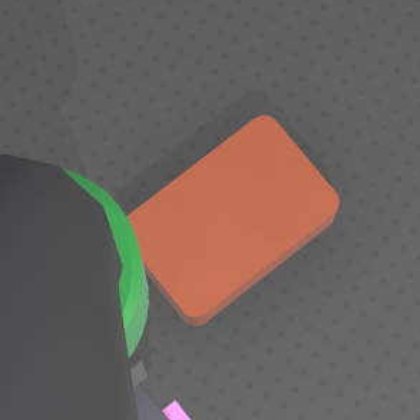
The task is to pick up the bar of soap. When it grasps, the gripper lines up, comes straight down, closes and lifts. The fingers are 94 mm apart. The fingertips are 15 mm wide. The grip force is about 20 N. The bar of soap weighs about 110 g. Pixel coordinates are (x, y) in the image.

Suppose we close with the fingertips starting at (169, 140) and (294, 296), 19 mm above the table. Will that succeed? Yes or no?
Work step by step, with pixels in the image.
Way in: clear.
The fingers overlap it by 7 mm from their tips.
Width at the pads: 57 mm
Once gripped, the pads press on it head-on.
Weight: about 110 g
Center of mass: (229, 221), 1 mm horizontally from the middle of where it's gripped
The pads can hold that.
Answer: Yes
